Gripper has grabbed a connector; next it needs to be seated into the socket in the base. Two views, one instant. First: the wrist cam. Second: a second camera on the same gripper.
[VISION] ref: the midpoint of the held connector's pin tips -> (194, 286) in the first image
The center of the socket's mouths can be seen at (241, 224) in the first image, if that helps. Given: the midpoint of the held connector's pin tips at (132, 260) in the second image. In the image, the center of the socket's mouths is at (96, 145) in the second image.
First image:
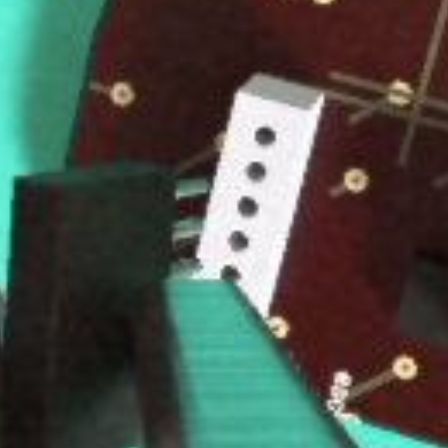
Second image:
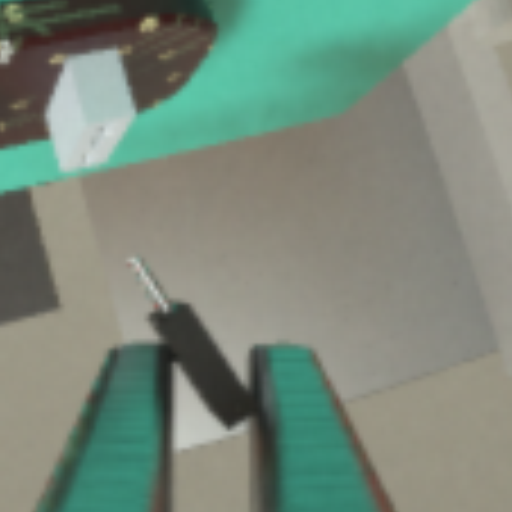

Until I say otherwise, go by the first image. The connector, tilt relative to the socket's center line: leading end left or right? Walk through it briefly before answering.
Leading end at (194, 286)
10 mm back along its center line: (107, 309)
If it were straight, that would be at (154, 335)
The difference has a component of 50.2 px left
At about 16.95 px/mm, that's 50.2 / 16.95 = 3.0 mm
Its tail end leans asin(3.0 / 10) = 17° that way, so its leading end points right
Final answer: Right

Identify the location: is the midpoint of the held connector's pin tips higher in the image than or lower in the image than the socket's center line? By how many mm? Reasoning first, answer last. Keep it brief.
Leading end at (194, 286), socket at (241, 224)
Gap along the axis ≈ 12.3 mm
Pushed straight in, it lands at (234, 235)
Its miss has a component of 11.4 px down in the image
Scale that way ≈ 14.17 px/mm
Offset = 11.4 / 14.17 = 0.8 mm
Final answer: Lower, 0.8 mm

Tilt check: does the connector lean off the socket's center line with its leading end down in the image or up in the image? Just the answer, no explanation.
Down

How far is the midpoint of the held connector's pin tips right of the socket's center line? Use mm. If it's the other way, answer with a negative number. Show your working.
Leading end at (194, 286), socket at (241, 224)
Gap along the axis ≈ 12.3 mm
Pushed straight in, it lands at (234, 235)
Its miss has a component of 6.4 px left
Scale that way ≈ 14.48 px/mm
Offset = 6.4 / 14.48 = 0.4 mm
Final answer: -0.4

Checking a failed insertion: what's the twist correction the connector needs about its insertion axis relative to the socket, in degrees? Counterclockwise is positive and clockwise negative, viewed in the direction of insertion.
-12°
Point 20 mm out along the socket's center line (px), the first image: (172, 310)
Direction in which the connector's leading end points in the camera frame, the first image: [0.56, -0.08, 0.83]
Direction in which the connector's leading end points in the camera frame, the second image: [-0.54, -0.82, 0.17]
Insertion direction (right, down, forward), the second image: [-0.27, -0.91, 0.32]
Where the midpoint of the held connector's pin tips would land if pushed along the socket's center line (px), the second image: (99, 142)
